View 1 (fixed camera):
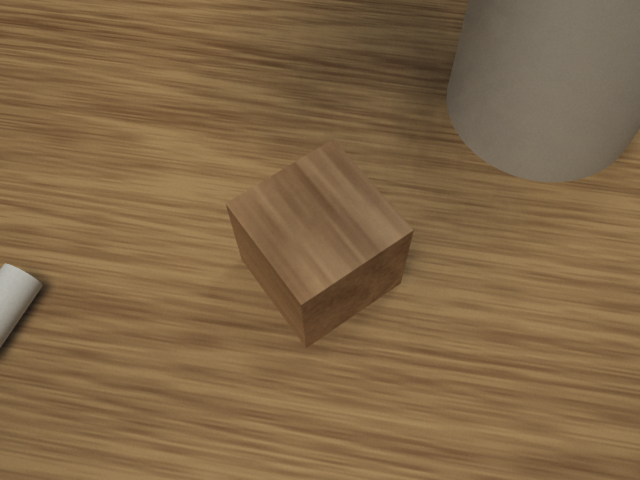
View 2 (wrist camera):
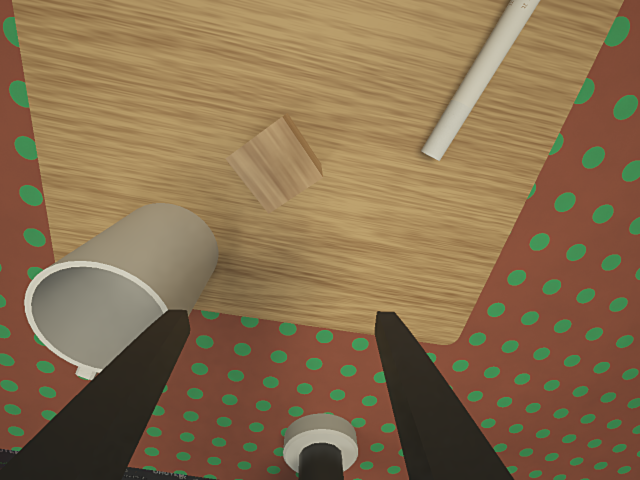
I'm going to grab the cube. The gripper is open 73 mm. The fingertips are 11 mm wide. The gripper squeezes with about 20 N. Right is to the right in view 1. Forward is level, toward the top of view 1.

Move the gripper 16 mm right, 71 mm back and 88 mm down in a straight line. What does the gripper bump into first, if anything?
Nothing
